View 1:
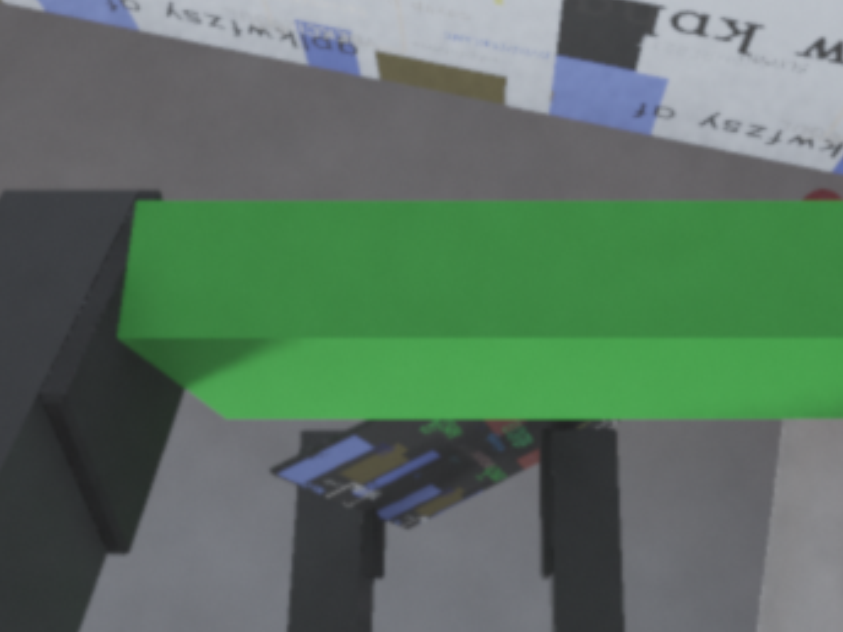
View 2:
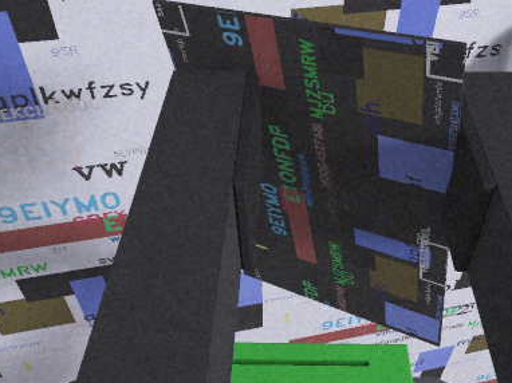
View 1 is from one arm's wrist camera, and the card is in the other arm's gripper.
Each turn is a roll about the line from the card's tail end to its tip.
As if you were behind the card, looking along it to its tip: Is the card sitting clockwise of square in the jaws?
yes

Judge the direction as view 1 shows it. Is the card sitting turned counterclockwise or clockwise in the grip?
counterclockwise

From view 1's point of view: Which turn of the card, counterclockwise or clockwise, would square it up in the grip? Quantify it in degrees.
clockwise, 25°

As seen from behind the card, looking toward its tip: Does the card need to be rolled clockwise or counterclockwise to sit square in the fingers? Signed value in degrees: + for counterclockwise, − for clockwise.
25

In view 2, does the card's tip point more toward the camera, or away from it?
away

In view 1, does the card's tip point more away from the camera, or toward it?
toward
